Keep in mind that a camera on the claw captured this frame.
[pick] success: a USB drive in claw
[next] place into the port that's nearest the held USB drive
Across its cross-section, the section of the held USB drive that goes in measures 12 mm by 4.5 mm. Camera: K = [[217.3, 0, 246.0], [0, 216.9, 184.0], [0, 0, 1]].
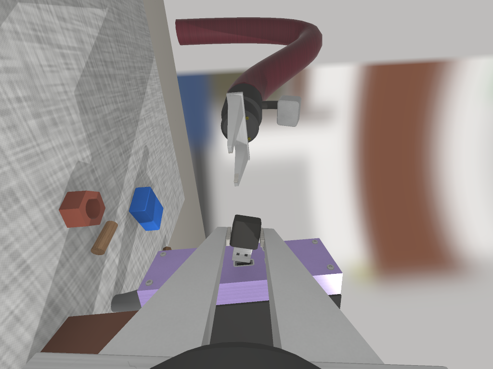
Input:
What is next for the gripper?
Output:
Swing the USB drive's rear end 12° left, pivoting on its tip. Roll it 4° counterclockwise, as seen from its rear end. Move the USB drive 2 mm right and 4 mm away from the camera. Then slide it straight in.
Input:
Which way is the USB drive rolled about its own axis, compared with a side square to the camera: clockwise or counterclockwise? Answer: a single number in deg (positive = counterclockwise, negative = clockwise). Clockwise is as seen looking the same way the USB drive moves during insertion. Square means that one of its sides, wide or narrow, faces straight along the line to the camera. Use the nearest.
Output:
+4
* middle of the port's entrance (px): (243, 262)
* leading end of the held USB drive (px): (240, 259)
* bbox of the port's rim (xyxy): [234, 259, 252, 265]
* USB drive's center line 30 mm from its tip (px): (247, 219)
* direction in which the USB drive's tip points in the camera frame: [-0.15, 0.94, 0.29]
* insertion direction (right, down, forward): [0.06, 0.94, 0.33]
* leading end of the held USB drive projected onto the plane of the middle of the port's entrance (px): (241, 266)
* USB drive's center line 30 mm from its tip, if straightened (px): (237, 219)
